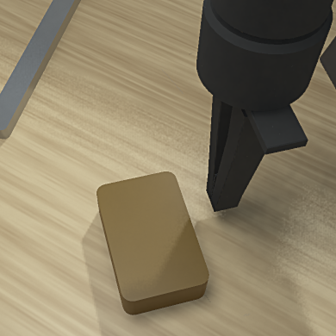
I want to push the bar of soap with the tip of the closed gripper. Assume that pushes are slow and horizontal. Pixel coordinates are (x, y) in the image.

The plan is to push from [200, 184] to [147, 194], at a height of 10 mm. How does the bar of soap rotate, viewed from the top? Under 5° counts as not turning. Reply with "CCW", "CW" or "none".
CCW
